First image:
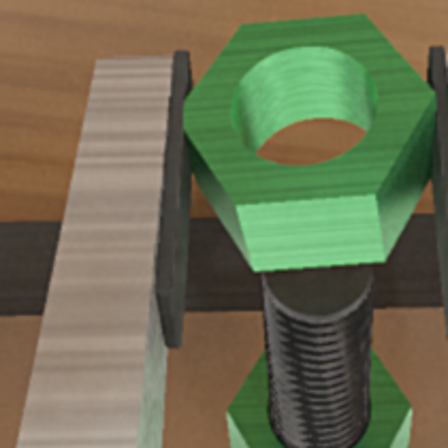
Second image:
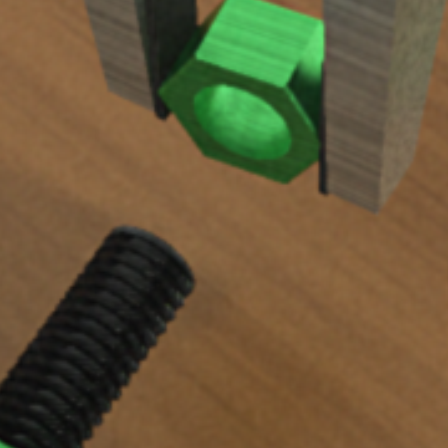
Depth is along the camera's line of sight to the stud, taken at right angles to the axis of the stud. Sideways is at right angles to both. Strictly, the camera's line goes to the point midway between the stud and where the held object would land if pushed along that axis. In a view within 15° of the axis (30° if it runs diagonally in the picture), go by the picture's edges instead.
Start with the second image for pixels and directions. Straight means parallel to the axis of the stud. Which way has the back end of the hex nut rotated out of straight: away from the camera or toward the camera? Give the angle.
Away from the camera, 2°
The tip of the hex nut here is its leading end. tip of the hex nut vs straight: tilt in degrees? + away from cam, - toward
-2°
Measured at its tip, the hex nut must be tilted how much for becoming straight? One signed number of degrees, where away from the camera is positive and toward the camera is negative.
+2°
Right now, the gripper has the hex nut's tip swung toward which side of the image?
Right
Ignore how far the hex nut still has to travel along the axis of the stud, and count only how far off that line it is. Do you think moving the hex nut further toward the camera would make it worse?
Yes
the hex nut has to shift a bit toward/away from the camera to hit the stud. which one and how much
away, 2.2 mm
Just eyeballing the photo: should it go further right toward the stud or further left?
It should go further right.
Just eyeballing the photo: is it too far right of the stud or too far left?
It's too far left.
